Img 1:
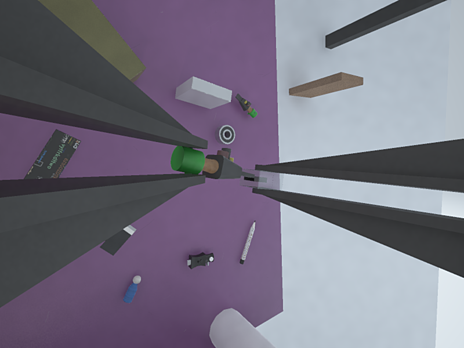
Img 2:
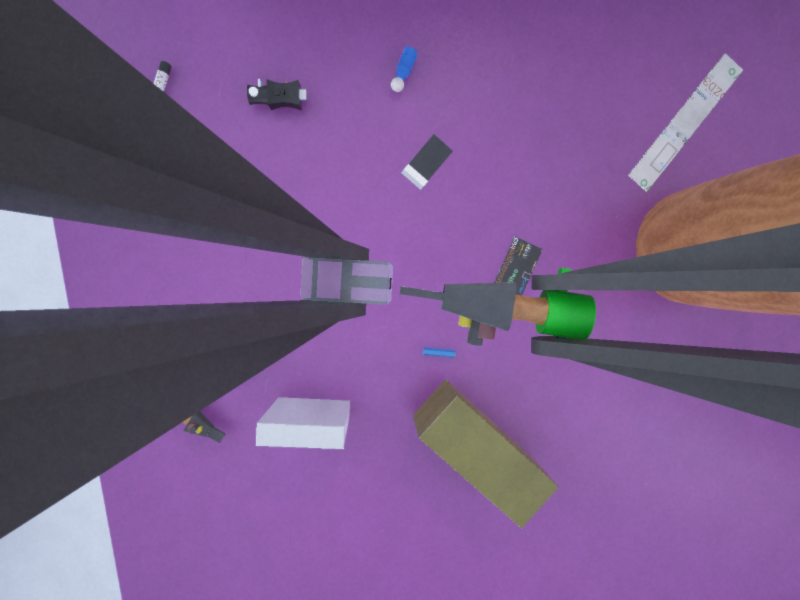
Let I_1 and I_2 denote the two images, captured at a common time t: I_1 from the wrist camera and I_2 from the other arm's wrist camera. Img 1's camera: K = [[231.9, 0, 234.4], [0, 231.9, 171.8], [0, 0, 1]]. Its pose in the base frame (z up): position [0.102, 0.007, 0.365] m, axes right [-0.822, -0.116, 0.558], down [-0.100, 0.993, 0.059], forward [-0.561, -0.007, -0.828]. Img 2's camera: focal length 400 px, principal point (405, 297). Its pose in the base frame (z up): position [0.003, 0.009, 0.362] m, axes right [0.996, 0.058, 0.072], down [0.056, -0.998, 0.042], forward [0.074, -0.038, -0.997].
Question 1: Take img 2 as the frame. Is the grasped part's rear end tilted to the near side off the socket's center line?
yes

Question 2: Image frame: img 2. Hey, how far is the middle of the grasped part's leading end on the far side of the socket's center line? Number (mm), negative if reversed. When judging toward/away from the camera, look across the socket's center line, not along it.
-4

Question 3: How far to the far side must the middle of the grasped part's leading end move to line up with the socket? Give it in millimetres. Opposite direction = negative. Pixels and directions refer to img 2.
4

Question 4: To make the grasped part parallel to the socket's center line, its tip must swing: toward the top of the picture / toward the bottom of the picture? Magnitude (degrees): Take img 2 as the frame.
5° down

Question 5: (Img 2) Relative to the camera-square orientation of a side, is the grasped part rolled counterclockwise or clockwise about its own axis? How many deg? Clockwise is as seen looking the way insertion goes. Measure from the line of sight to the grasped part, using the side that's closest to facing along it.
1° counterclockwise

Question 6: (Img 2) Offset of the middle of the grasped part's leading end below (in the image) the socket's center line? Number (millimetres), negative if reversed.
2

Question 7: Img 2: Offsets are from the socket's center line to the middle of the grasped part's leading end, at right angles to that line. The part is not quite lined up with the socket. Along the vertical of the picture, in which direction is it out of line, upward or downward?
Downward
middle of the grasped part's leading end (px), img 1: (249, 175)
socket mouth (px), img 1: (249, 178)
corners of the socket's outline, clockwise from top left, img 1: (244, 175), (254, 176), (254, 181), (243, 179)
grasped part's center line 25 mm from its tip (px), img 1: (219, 168)
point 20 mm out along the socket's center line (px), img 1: (225, 175)
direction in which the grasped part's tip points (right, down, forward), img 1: [0.73, 0.18, 0.66]
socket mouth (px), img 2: (390, 283)
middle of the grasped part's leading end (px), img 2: (401, 290)
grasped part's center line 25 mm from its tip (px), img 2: (487, 303)
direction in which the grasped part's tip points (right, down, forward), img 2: [-0.99, -0.15, 0.06]
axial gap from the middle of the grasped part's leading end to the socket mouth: 3 mm
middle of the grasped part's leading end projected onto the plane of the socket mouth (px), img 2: (389, 289)
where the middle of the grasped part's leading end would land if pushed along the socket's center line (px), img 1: (253, 176)

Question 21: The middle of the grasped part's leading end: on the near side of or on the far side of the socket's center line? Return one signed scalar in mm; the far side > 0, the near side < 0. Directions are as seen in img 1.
-4

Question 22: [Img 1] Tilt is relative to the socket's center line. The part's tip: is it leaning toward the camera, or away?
away

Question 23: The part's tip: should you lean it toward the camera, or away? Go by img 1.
toward
